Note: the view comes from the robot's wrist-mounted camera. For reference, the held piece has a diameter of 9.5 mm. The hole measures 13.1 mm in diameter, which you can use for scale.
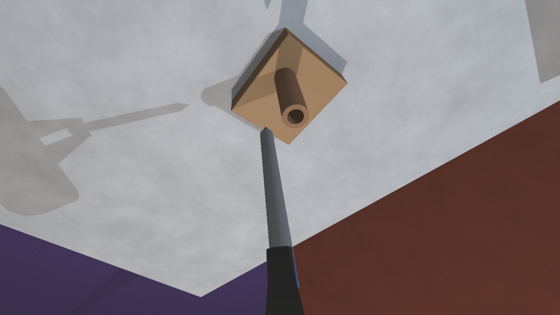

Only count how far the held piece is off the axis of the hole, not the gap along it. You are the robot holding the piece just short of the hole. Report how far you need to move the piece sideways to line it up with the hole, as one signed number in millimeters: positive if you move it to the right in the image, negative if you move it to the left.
+24.2 mm
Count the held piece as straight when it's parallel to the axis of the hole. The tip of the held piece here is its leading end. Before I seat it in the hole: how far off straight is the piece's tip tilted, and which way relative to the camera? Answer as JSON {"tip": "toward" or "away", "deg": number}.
{"tip": "away", "deg": 8}
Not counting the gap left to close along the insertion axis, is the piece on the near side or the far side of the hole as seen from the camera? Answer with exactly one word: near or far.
far
